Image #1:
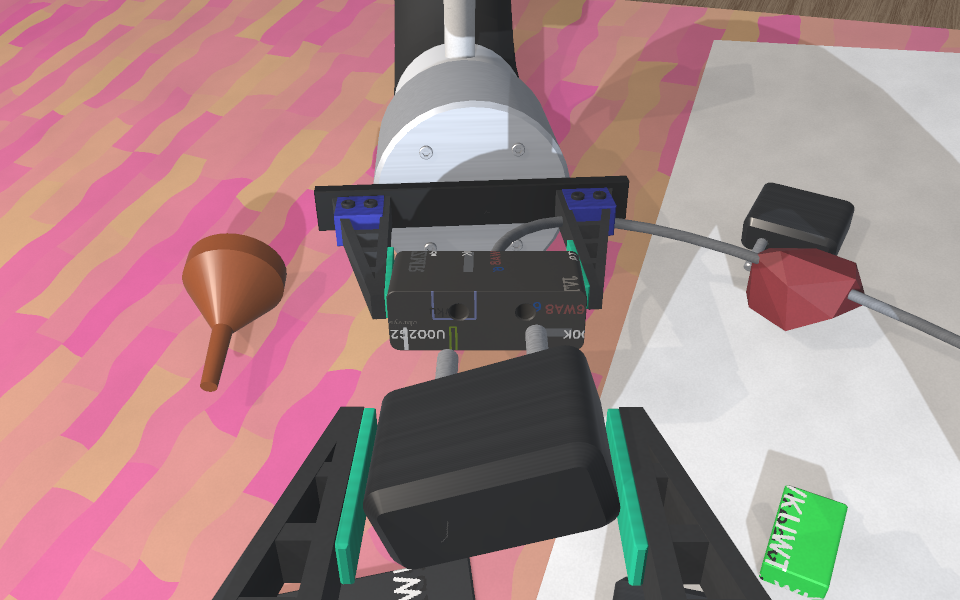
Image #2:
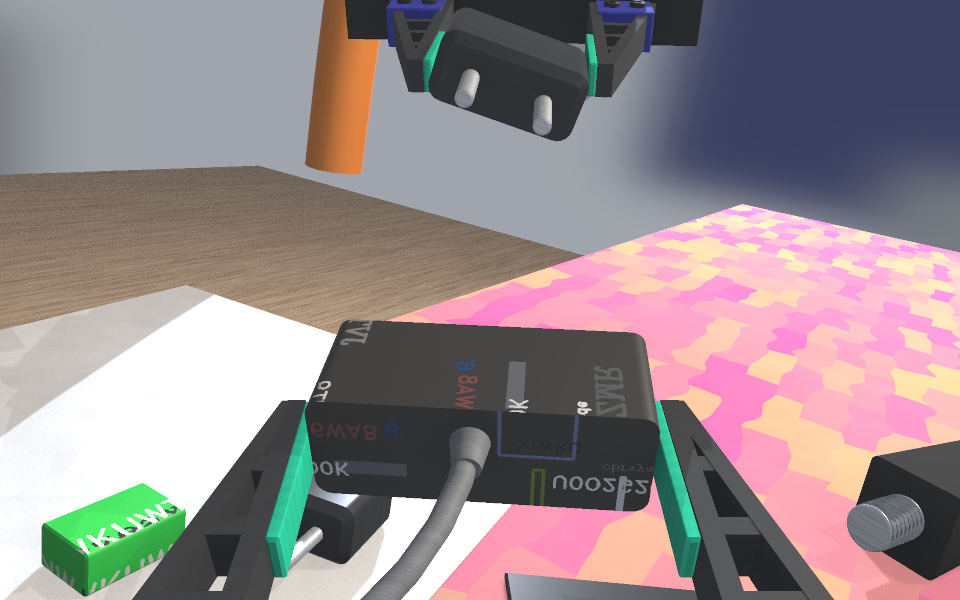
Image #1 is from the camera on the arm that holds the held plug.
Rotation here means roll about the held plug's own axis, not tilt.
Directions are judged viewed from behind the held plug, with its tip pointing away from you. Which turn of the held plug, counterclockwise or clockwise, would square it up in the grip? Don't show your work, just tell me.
Clockwise

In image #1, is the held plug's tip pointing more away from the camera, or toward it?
Away
